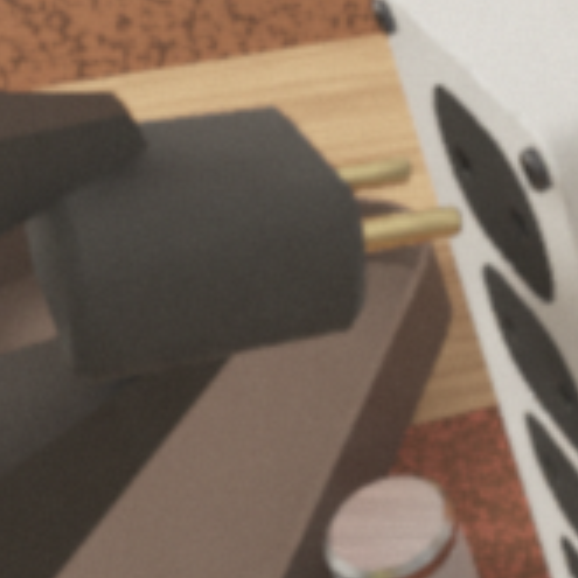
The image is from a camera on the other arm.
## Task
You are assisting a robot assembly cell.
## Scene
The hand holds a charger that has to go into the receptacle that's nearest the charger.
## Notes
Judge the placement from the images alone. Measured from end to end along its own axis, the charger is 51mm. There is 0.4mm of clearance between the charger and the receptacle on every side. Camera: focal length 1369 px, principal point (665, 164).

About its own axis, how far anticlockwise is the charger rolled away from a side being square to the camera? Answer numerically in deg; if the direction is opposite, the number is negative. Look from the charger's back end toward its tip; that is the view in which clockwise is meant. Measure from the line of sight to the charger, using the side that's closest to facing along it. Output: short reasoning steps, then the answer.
Across its tip, its midline runs from (431, 207) to (432, 180)
Square to the camera, that would run from (434, 208) to (429, 179)
So it's rolled about 26° clockwise
Final answer: -26
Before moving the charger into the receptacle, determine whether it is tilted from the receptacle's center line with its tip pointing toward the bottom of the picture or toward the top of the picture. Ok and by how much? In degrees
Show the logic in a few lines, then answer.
Tip at (432, 193)
50 mm back along its center line: (52, 253)
If it were straight, that would be at (83, 352)
The difference has a component of 100.5 px toward the top of the picture
At about 7.9 px/mm, that's 100.5 / 7.9 = 12.7 mm
Its back end leans asin(12.7 / 50) = 15° that way, so its tip points toward the bottom of the picture
Final answer: down, 15 degrees
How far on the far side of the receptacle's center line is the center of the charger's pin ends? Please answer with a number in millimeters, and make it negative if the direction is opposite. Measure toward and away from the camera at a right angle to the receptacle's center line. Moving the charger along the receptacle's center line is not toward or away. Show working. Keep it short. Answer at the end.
Tip at (432, 193), receptacle at (491, 193)
Gap along the axis ≈ 7.9 mm
Pushed straight in, it lands at (481, 171)
Its miss has a component of 0.9 px nearer to the camera
Scale that way ≈ 1.6 px/mm
Offset = 0.9 / 1.6 = 0.6 mm
Final answer: -0.6
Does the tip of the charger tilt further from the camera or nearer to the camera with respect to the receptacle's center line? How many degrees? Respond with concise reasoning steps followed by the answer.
If it were straight, the charger would be seen about 79° from end-on
It's seen about 70° from end-on
Its back end leans 79 - 70 = 9° nearer to the camera, so its tip points further from the camera
Final answer: further, 9 degrees
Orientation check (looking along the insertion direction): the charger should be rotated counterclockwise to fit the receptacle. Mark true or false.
False
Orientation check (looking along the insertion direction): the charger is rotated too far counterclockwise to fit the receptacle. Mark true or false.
True
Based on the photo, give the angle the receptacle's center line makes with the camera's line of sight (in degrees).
77 degrees
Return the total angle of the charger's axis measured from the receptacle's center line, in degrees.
18 degrees
